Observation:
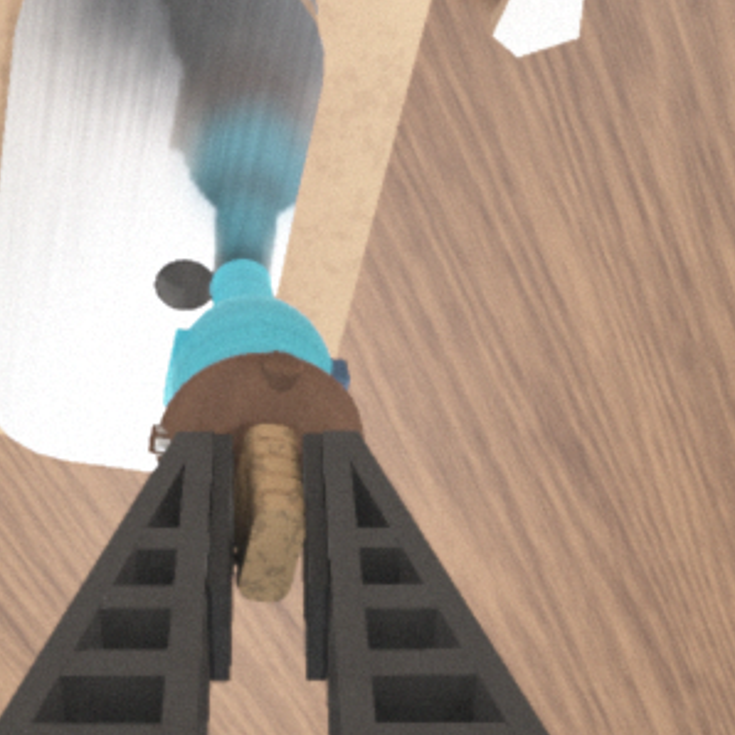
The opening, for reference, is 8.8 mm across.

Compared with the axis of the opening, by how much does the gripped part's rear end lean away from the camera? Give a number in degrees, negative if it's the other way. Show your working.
Leading end at [241, 285]
50 mm back along its center line: [267, 509]
If it were straight, that would be at [243, 533]
The difference has a component of 23.9 px towards the camera
At about 7.35 px/mm, that's 23.9 / 7.35 = 3.3 mm
Its rear end leans asin(3.3 / 50) = 4° that way, so its leading end points away from the camera
Answer: -4

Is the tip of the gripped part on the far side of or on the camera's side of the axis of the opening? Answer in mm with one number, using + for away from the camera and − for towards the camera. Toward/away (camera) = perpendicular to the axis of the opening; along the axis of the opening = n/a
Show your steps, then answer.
Leading end at [241, 285], opening at [184, 285]
Gap along the axis ≈ 1.2 mm
Pushed straight in, it lands at [241, 280]
Its miss has a component of 6.5 px towards the camera
Scale that way ≈ 6.2 px/mm
Offset = 6.5 / 6.2 = 1.0 mm
Answer: -1.0

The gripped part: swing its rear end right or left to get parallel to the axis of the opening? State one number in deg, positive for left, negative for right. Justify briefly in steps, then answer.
Leading end at [241, 285]
50 mm back along its center line: [267, 509]
If it were straight, that would be at [243, 533]
The difference has a component of 22.5 px right
At about 9.59 px/mm, that's 22.5 / 9.59 = 2.3 mm
Its rear end leans asin(2.3 / 50) = 3° that way, so its leading end points left
Answer: 3

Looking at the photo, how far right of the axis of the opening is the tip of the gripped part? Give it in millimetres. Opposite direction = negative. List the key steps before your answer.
Leading end at [241, 285], opening at [184, 285]
Gap along the axis ≈ 1.2 mm
Pushed straight in, it lands at [241, 280]
Its miss has a component of 56.5 px right
Scale that way ≈ 7.25 px/mm
Offset = 56.5 / 7.25 = 7.8 mm
Answer: 7.8

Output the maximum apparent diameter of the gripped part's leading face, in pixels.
58

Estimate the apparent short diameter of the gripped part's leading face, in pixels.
51

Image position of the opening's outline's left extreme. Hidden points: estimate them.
[153, 284]

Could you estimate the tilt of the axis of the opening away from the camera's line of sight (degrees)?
31

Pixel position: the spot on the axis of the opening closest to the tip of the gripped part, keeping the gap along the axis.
[184, 290]
